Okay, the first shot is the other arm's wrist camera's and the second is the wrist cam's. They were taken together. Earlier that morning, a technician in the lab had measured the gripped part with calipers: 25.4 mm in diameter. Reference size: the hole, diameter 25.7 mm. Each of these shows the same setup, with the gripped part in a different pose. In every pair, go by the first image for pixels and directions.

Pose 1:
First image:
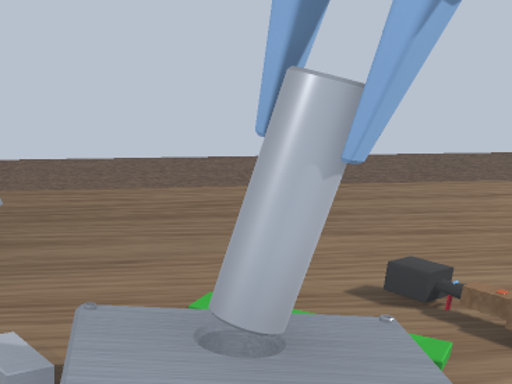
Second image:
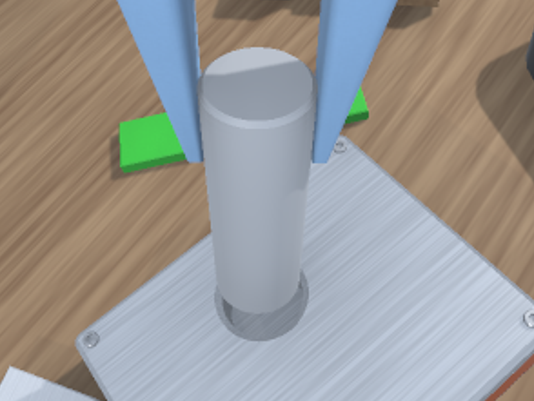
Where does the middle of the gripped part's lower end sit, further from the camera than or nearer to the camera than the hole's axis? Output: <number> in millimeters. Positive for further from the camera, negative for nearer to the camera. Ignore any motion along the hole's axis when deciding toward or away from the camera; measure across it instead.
2.7
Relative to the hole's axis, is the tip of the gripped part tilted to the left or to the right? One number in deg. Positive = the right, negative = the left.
-13

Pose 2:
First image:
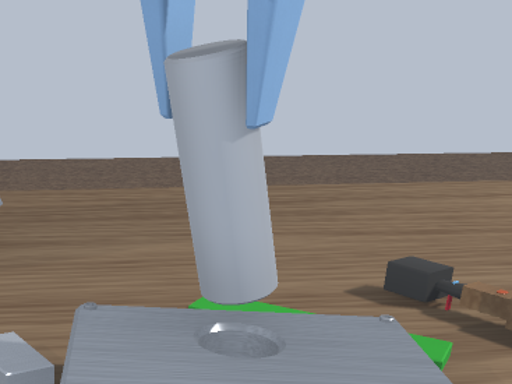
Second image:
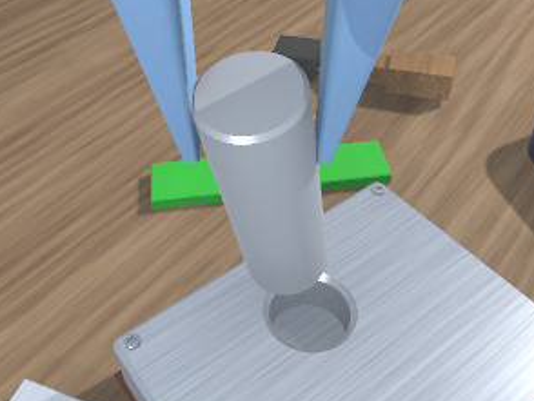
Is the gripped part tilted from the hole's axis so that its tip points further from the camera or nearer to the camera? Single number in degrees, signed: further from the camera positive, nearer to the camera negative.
7
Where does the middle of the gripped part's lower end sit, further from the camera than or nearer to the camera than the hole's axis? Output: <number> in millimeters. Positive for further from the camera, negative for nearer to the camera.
12.4
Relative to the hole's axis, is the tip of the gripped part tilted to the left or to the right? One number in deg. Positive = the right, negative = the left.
12

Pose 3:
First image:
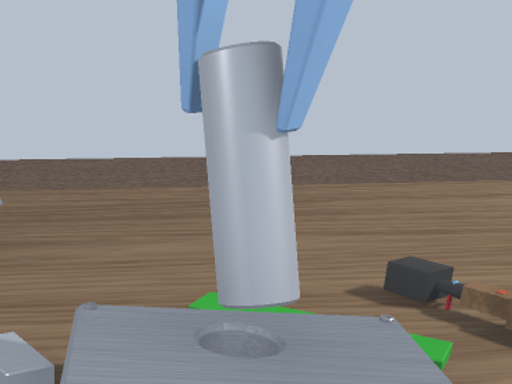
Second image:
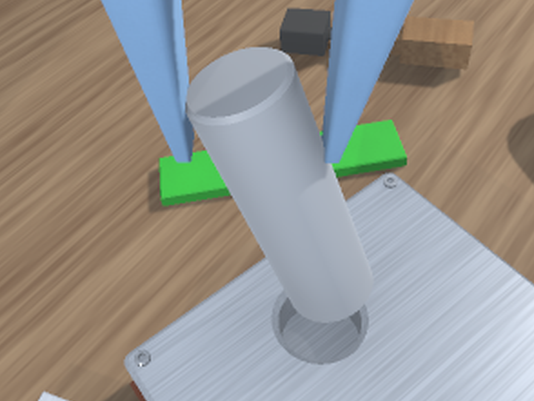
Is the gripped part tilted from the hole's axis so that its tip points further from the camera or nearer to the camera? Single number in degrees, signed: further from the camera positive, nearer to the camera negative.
-11
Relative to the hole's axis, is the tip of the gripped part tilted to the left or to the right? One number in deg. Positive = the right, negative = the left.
10
